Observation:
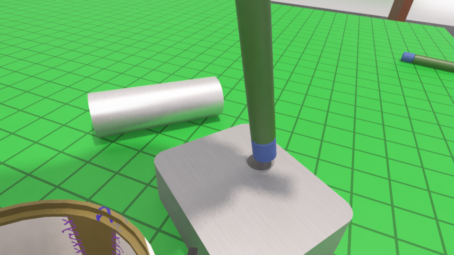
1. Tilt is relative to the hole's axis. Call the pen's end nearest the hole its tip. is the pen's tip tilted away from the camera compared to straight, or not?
yes
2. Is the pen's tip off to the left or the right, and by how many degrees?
The right, 10°
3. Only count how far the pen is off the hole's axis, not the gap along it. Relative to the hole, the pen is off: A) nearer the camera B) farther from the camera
A
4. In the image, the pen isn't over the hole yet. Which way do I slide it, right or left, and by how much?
Left, 1.9 mm
